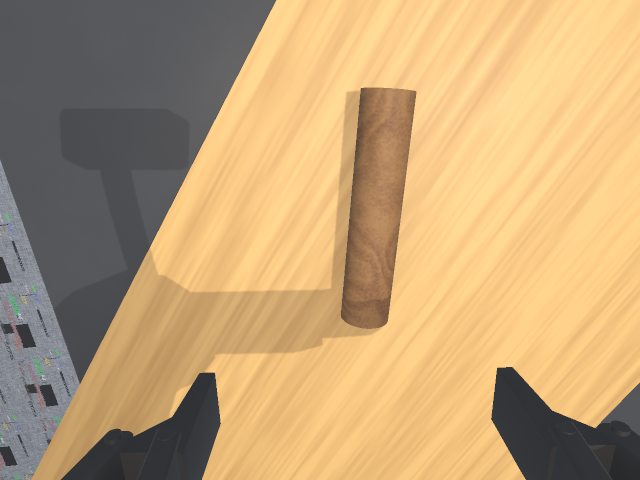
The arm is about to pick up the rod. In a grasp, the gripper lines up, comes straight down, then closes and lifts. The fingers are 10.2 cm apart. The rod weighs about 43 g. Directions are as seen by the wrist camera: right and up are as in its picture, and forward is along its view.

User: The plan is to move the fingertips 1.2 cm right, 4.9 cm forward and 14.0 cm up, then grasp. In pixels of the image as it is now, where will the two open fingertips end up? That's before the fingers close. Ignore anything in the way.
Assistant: (266, 74) and (475, 69)

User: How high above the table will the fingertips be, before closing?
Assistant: 1.2 cm

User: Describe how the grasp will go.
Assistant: It's held firmly, and lifts cleanly.

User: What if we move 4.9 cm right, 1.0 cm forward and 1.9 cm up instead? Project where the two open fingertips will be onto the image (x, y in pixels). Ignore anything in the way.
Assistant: (346, 342) and (606, 337)

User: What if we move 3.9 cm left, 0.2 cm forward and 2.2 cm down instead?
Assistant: (115, 455) and (386, 451)

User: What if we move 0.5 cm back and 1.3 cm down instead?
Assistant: (214, 440) and (499, 435)

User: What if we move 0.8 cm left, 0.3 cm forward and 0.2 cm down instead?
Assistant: (199, 402) and (469, 397)
